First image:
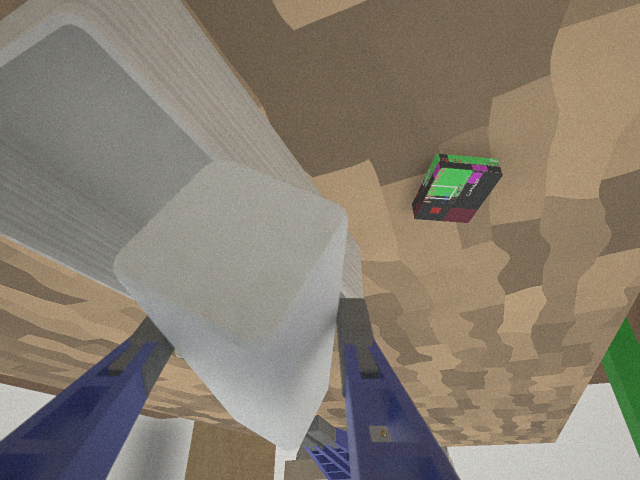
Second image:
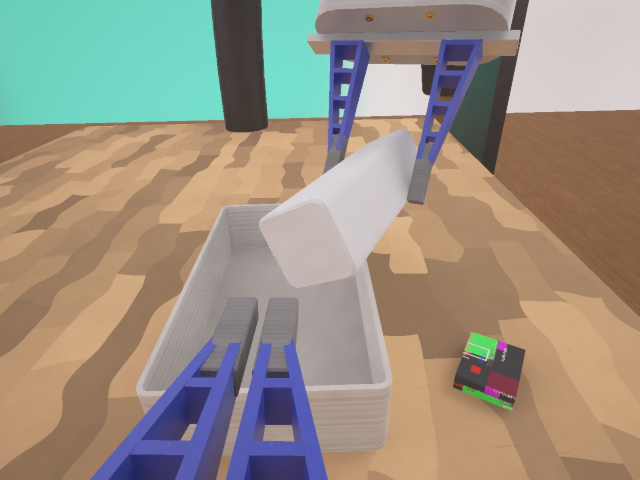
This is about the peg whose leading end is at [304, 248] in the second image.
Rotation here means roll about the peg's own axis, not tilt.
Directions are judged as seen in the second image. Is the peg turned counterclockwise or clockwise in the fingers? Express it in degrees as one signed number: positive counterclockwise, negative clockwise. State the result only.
28

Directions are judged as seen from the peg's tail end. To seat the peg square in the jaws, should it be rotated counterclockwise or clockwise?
Counterclockwise

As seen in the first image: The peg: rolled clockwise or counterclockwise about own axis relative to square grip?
Clockwise

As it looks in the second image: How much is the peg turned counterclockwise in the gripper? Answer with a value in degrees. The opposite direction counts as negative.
28
